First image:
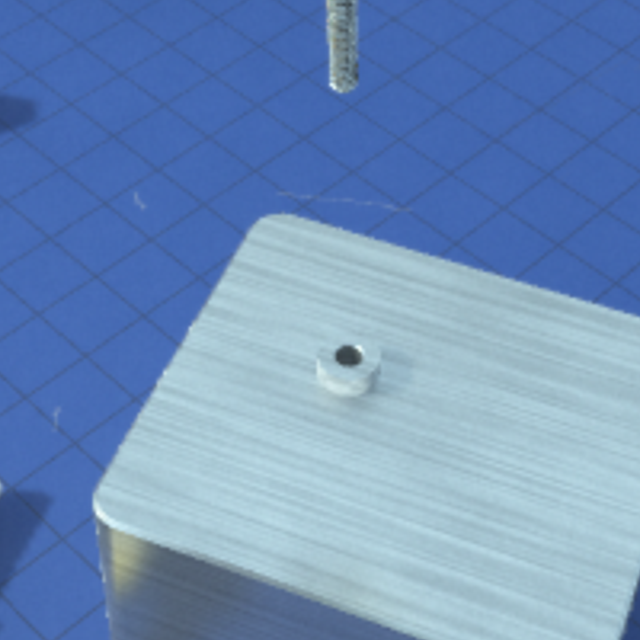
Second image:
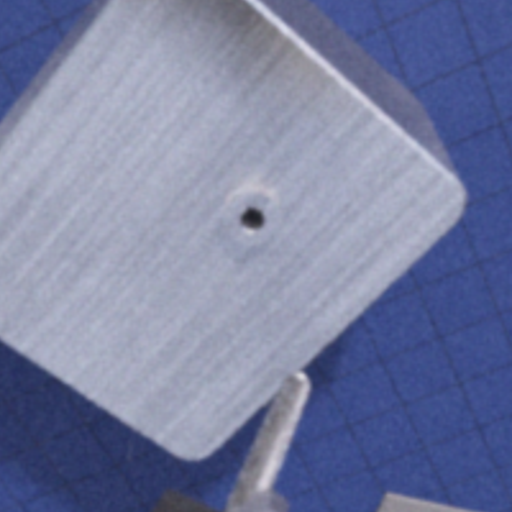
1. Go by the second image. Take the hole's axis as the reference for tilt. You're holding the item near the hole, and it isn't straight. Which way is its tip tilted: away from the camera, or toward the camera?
away
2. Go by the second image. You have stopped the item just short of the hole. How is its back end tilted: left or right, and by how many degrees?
Left, 13°
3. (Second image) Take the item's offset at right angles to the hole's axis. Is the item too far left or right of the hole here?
right
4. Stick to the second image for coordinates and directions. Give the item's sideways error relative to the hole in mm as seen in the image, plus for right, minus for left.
+5 mm
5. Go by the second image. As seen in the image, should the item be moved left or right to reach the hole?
Left
